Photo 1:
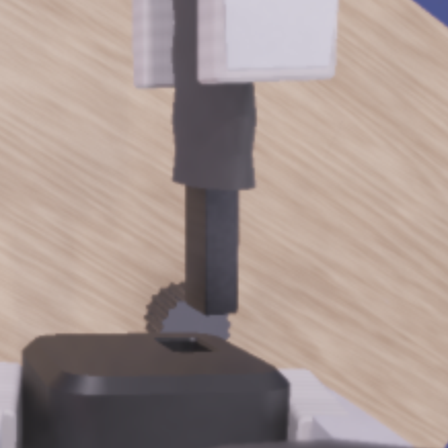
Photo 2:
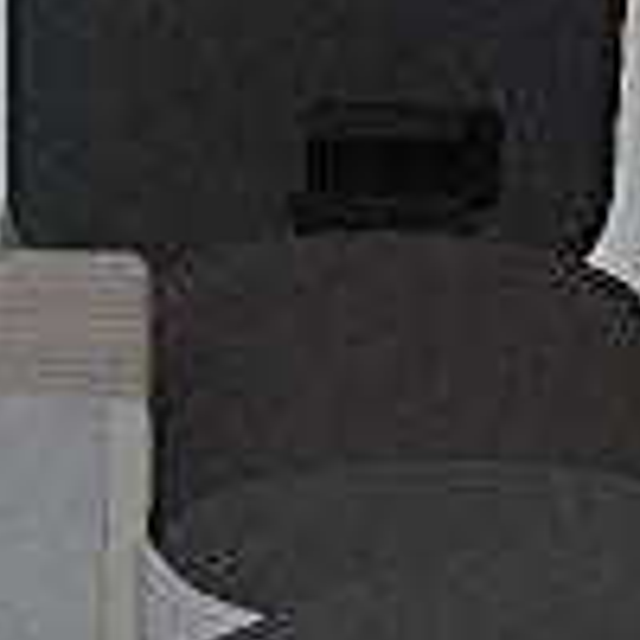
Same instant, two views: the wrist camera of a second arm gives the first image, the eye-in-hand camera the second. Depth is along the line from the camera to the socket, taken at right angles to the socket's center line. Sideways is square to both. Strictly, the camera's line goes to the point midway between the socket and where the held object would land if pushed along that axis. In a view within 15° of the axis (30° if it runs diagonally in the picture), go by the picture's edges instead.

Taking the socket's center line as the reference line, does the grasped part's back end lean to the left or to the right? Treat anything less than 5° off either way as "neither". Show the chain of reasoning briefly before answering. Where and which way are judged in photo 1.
Tip at (210,308)
30 mm back along its center line: (212,90)
If it were straight, that would be at (221,90)
The difference has a component of 9.7 px to the left
At about 7.44 px/mm, that's 9.7 / 7.44 = 1.3 mm
Its back end leans asin(1.3 / 30) = 2° that way, so its tip points to the right
Final answer: neither
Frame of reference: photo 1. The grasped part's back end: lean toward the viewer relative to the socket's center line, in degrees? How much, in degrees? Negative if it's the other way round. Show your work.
If it were straight, the grasped part would be seen about 82° from end-on
It's seen about 79° from end-on
Its back end leans 82 - 79 = 3° toward the viewer, so its tip points away from the viewer
Final answer: 3
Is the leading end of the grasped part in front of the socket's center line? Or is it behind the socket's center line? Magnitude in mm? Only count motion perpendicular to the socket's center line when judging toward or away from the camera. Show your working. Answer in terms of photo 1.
Photo 1: tip at (210,308), socket at (186,344)
Photo 2: tip at (371,233), socket at (405,163)
Let g be the gap along the axis, d the offset away from photo 1's camera, and s the offset to the right in photo 1
s ≈ 3.3 mm
In photo 1 it looks 5.3 mm out along the axis: 0.99 g + 0.17 d = 5.3
In photo 2 it looks -3.4 mm across the axis (right is positive): 0.75 d - 0.66 s = -3.4
Solving: g = 5.6 mm, d = -1.6 mm
Final answer: 1.6 mm in front
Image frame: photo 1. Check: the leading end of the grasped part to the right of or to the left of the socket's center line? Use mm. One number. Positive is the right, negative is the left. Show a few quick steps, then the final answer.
Tip at (210,308), socket at (186,344)
Gap along the axis ≈ 5.6 mm
Pushed straight in, it lands at (208,347)
Its miss has a component of 22.5 px to the right
Scale that way ≈ 6.93 px/mm
Offset = 22.5 / 6.93 = 3.2 mm
Final answer: 3.2
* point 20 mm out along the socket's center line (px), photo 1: (192,205)
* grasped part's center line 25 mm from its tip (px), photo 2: (403,347)
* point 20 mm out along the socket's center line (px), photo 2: (446,263)
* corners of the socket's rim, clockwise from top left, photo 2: (309,111), (506,113), (501,215), (305,213)
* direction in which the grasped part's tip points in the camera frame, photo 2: [-0.01, -0.26, 0.97]
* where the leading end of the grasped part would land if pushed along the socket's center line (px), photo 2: (362,206)
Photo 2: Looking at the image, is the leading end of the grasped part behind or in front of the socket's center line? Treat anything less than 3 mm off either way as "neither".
neither
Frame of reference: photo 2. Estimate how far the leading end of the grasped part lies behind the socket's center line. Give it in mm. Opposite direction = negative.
1.5
